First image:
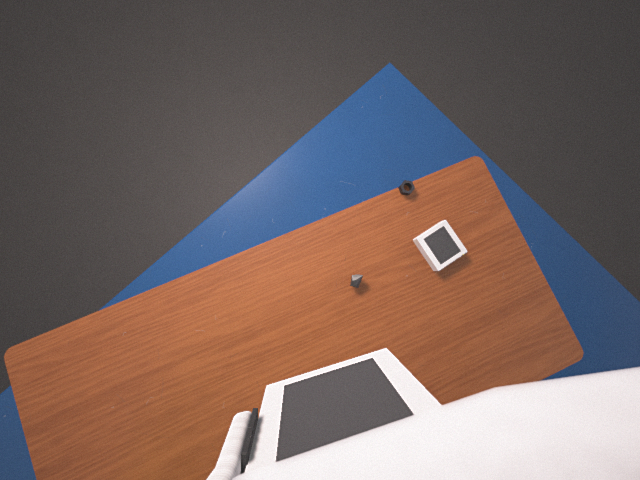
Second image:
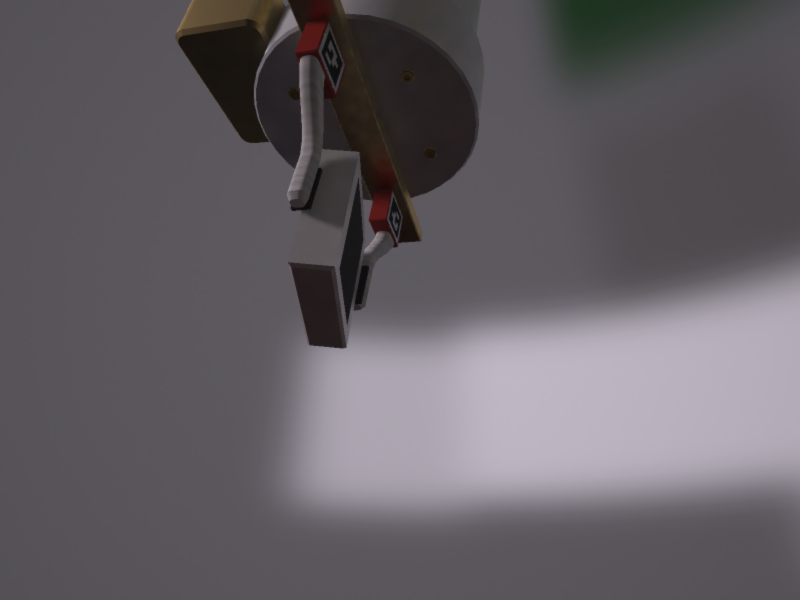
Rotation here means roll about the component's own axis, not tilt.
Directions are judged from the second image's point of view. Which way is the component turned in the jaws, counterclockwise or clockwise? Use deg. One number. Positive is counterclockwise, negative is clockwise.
-15
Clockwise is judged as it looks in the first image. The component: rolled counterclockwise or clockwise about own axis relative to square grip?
Counterclockwise
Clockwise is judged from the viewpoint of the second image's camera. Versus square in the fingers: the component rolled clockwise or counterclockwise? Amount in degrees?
Clockwise, 15°
